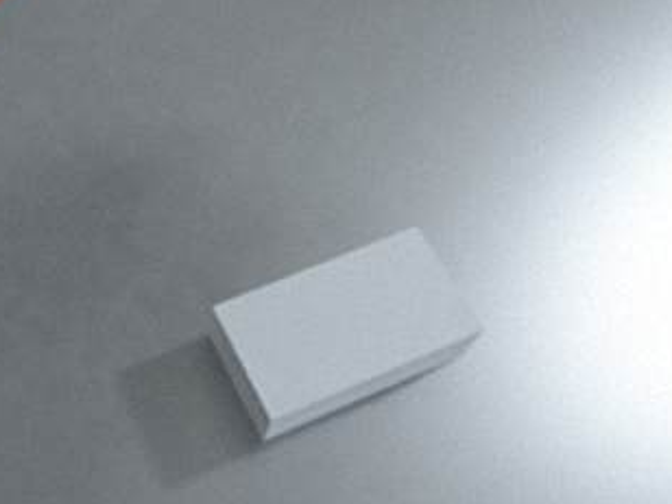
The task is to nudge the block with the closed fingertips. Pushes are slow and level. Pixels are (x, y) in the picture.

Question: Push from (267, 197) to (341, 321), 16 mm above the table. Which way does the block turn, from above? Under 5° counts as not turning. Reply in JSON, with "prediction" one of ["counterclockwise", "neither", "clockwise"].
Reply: {"prediction": "neither"}
